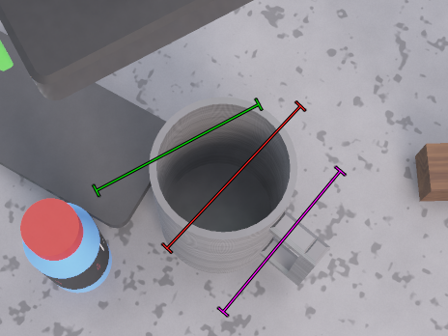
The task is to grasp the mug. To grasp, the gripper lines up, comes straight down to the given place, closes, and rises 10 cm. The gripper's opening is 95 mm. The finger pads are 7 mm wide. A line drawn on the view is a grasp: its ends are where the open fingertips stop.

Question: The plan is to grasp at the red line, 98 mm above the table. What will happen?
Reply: It's held firmly, and lifts cleanly.
